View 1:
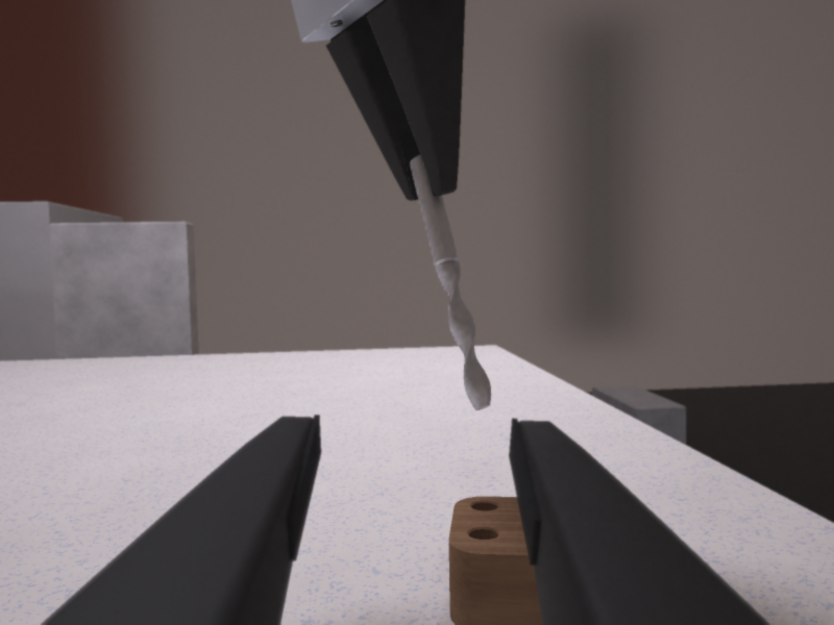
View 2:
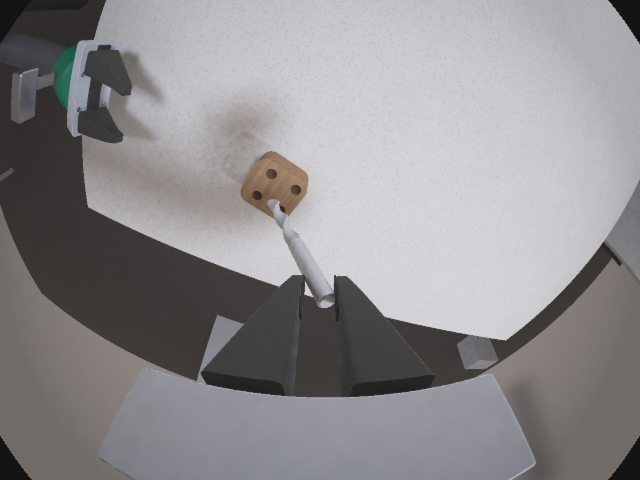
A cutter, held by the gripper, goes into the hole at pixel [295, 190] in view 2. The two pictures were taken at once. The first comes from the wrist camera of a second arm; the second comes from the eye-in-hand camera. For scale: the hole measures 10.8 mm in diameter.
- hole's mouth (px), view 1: (484, 505)
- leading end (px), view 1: (482, 407)
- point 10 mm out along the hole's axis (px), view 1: (484, 481)
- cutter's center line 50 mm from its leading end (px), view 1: (452, 286)
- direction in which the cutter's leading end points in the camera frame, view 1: [0.22, 0.93, -0.28]
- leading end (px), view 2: (272, 201)
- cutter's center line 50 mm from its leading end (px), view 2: (290, 234)
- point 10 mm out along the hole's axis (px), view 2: (294, 194)
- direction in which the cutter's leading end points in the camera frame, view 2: [-0.39, -0.56, 0.73]
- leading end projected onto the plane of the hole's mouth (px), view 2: (281, 181)
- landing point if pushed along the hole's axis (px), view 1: (484, 521)
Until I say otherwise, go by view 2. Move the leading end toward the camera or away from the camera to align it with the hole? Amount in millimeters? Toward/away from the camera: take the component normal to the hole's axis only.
away, 4.9 mm
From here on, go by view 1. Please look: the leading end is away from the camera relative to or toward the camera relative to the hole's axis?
toward
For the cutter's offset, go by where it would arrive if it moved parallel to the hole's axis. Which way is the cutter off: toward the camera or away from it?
Toward the camera, 17.0 mm.
